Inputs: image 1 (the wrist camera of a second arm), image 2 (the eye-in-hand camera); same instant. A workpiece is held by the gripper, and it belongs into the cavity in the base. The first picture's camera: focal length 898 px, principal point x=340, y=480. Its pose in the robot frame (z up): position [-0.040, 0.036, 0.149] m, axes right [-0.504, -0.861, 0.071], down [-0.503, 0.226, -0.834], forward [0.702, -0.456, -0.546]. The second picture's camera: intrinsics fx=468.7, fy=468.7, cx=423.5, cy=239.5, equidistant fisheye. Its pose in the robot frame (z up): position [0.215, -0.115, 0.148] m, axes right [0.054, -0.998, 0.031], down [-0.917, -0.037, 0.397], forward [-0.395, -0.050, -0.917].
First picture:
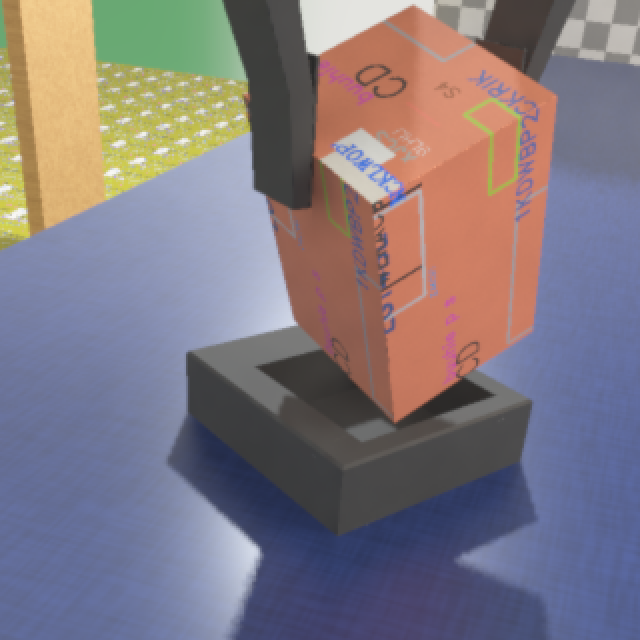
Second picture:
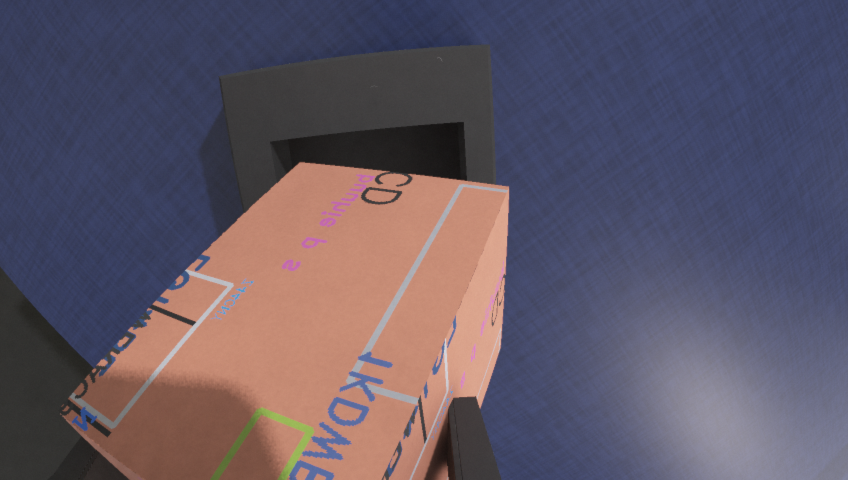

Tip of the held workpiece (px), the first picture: x=410, y=325
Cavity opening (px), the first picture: x=374, y=380
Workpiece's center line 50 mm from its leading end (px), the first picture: x=401, y=193
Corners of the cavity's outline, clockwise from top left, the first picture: x=254, y=366, x=384, y=332, x=496, y=395, x=362, y=442
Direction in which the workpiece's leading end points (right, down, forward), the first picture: [0.11, 0.53, 0.84]
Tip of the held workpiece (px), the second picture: x=405, y=260
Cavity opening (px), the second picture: x=375, y=222
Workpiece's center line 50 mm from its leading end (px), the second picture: x=308, y=422
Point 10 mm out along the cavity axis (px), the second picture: x=373, y=235
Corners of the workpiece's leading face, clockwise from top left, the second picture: x=300, y=162, x=509, y=186, x=500, y=347, x=337, y=309
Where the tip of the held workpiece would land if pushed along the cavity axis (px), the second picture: x=406, y=232
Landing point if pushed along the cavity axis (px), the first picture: x=403, y=379
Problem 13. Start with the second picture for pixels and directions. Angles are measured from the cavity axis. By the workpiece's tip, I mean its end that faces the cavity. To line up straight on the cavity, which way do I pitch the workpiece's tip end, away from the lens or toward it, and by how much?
Away from the lens, 18°
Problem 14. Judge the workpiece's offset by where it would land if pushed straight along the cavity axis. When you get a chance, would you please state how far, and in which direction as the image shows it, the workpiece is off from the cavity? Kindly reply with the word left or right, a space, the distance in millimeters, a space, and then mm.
right 9.1 mm
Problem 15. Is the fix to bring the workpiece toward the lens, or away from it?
Toward the lens, 2.4 mm.
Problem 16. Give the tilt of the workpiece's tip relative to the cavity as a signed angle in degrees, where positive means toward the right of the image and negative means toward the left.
+20°
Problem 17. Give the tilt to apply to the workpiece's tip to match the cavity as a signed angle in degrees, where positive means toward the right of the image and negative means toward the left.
-20°
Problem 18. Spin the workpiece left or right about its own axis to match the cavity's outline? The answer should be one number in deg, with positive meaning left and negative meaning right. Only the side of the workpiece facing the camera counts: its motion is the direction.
3
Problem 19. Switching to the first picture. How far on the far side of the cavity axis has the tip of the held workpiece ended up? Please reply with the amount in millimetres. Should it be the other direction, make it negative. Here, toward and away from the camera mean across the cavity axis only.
2.9
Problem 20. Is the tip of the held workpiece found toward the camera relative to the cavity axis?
No
